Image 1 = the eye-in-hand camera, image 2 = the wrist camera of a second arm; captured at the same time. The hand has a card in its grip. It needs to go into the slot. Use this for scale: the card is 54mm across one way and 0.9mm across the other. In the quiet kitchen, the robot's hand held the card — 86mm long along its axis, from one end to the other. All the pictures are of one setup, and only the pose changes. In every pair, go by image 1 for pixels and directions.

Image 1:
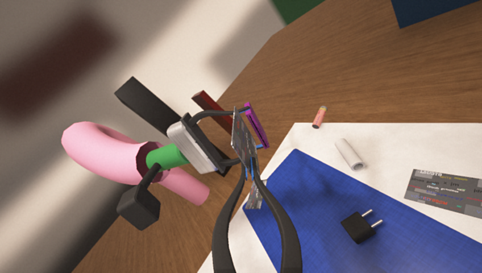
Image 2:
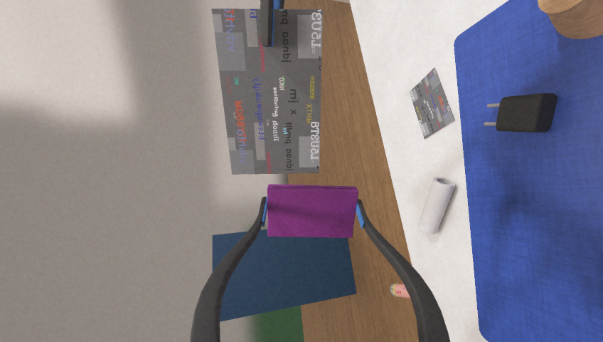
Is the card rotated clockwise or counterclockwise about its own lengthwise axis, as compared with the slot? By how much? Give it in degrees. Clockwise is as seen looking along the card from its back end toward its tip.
0 degrees
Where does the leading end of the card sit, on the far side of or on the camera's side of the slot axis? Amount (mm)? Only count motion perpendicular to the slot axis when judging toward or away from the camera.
20.9 mm to the camera's side
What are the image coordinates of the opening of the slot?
(258, 132)
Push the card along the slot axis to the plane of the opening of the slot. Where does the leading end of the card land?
(244, 120)

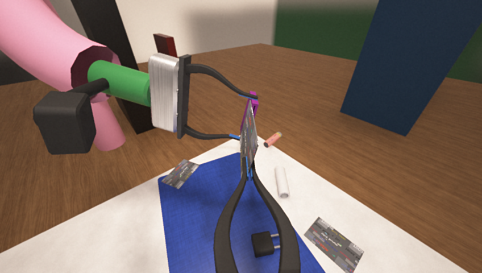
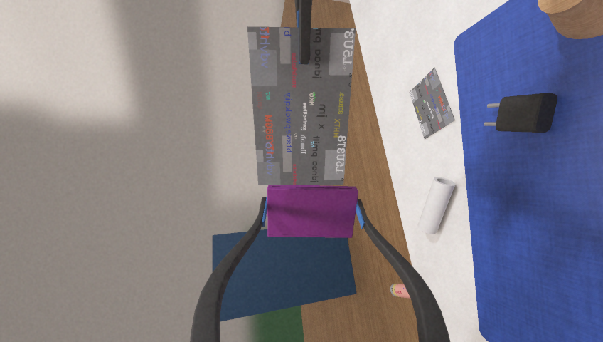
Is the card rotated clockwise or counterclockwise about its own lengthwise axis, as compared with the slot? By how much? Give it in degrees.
0 degrees
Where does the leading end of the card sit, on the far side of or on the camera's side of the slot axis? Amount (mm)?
10.6 mm to the camera's side
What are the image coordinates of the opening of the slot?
(249, 125)
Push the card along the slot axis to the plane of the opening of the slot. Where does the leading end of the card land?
(244, 118)

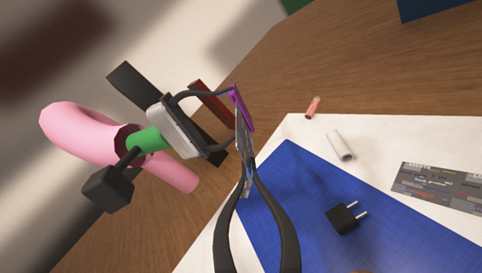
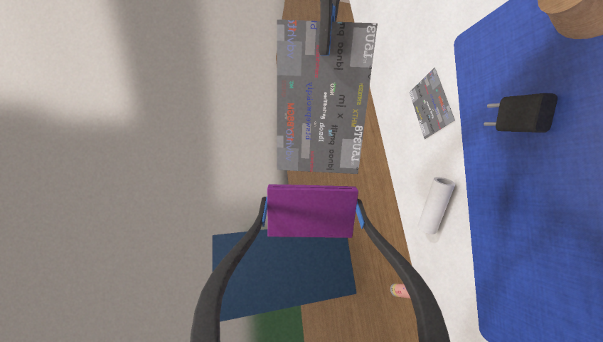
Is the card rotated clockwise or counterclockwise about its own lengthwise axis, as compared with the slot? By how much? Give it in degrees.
4 degrees clockwise
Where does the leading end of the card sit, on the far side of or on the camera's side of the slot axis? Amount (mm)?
1.9 mm to the far side
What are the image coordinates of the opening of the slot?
(242, 115)
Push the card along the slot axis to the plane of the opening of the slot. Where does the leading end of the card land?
(243, 116)

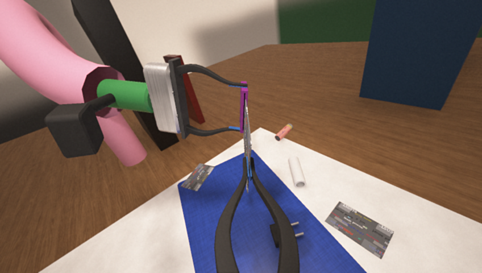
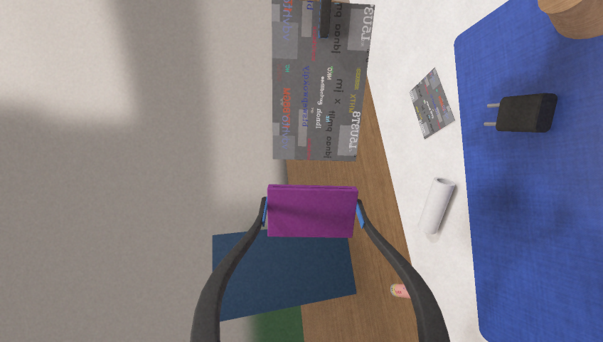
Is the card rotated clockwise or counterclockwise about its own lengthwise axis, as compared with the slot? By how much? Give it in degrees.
0 degrees
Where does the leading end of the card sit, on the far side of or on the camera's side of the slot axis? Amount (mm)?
0.0 mm
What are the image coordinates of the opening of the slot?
(243, 113)
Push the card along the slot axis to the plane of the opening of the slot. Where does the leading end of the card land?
(243, 113)

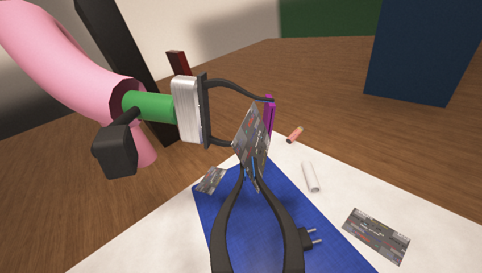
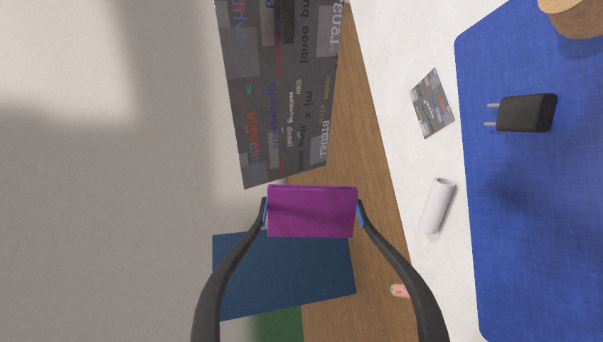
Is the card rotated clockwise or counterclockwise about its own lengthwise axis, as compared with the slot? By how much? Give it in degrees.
28 degrees counterclockwise
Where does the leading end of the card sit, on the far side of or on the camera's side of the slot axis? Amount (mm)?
19.9 mm to the camera's side
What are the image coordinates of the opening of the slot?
(269, 127)
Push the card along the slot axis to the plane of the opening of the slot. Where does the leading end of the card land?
(261, 116)
